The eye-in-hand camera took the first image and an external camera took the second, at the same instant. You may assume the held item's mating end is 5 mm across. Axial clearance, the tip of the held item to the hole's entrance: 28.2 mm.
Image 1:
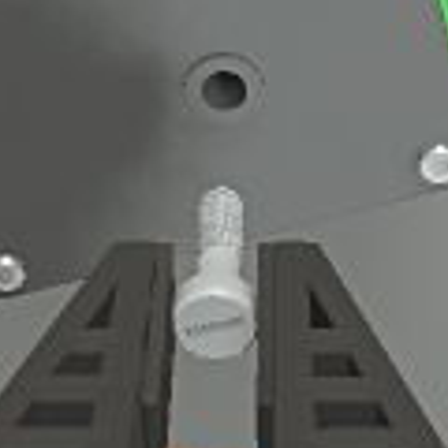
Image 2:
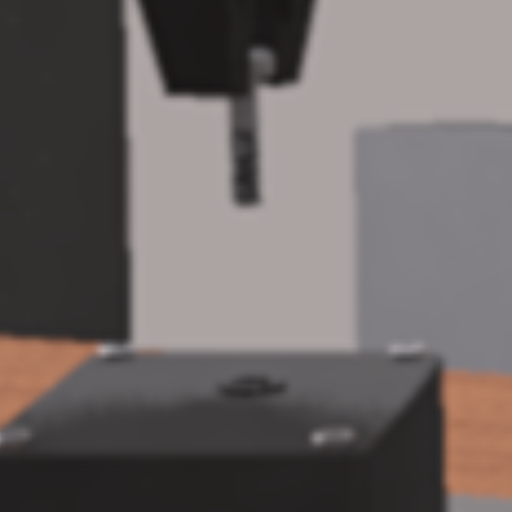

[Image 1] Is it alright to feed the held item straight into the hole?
Yes. It's lined up and straight, so guide it straight in.
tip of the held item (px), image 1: (221, 204)
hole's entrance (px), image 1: (224, 91)
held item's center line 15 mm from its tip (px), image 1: (217, 278)
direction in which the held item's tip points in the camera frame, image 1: [0.00, -0.60, 0.80]
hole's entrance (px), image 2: (252, 381)
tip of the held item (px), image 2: (246, 204)
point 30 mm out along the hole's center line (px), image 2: (245, 193)
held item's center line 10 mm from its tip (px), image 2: (244, 141)
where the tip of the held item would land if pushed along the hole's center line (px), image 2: (252, 380)
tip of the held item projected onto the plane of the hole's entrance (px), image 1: (226, 90)
